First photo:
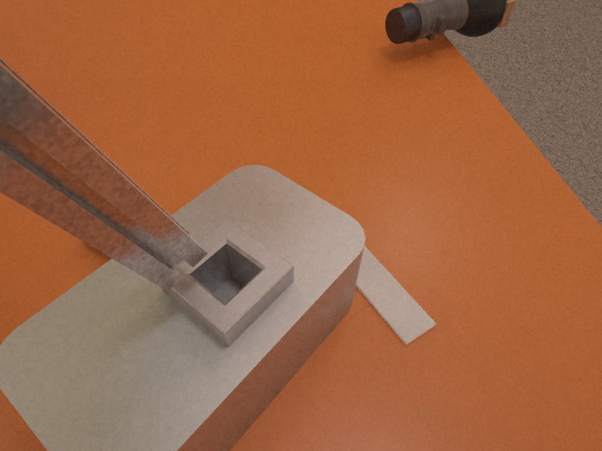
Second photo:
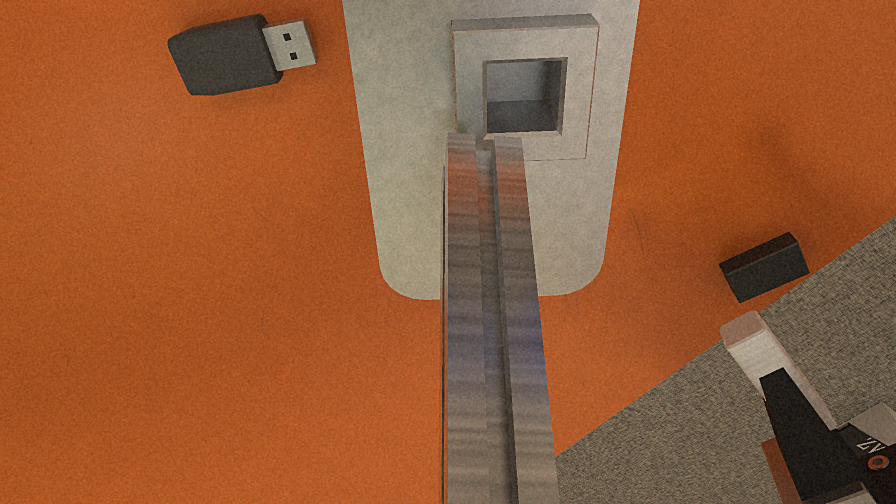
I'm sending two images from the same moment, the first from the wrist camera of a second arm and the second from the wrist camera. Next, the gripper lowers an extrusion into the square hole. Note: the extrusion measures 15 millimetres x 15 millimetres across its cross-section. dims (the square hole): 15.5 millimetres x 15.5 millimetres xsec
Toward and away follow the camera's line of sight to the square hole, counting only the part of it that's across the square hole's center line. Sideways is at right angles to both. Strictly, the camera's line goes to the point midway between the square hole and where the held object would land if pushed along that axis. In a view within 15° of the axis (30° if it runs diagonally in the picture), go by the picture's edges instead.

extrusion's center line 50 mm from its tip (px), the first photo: (47, 159)
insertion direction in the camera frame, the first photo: [-0.02, 0.64, 0.77]
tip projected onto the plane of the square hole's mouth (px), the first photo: (179, 272)
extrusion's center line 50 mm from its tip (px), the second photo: (489, 385)

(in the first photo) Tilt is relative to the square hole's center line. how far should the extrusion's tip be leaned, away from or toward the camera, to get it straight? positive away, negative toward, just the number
-9°

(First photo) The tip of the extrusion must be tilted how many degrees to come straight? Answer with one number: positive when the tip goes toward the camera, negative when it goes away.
+9°
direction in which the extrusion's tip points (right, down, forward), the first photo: [0.21, 0.42, 0.89]
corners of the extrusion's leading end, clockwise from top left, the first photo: (139, 257), (178, 222), (207, 253), (167, 291)

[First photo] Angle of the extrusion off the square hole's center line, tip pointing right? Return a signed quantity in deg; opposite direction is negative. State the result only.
+17

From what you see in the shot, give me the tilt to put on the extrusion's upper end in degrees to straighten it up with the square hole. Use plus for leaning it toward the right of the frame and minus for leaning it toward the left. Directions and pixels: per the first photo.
17°
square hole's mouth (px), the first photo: (225, 270)
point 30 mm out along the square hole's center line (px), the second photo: (542, 164)
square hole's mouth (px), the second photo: (523, 100)

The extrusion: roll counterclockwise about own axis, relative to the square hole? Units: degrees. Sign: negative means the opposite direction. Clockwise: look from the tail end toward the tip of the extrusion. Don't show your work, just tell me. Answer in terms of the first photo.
-8

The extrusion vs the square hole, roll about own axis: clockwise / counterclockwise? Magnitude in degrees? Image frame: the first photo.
clockwise, 8 deg
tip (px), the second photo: (479, 161)
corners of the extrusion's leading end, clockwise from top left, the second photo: (447, 132), (521, 137), (507, 187), (441, 182)
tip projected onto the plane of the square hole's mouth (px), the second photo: (477, 143)
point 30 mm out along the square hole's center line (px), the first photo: (211, 203)
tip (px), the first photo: (173, 255)
